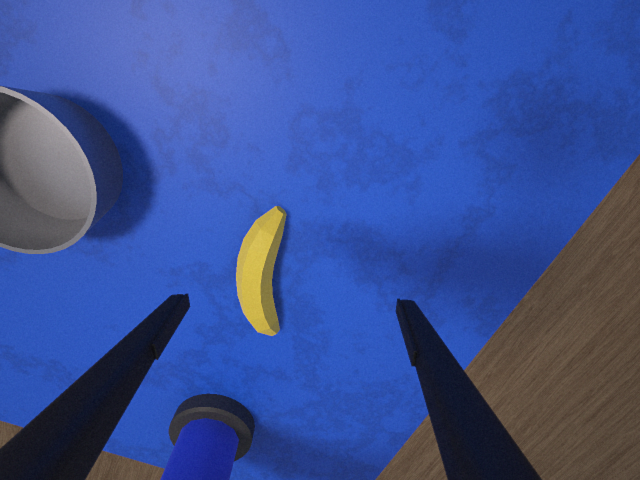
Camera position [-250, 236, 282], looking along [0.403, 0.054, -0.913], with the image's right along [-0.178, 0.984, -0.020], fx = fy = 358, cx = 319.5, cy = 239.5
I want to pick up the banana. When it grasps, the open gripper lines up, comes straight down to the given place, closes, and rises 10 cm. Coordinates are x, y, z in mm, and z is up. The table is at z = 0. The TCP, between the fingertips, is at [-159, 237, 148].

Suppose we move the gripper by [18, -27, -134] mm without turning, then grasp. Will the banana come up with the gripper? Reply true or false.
false
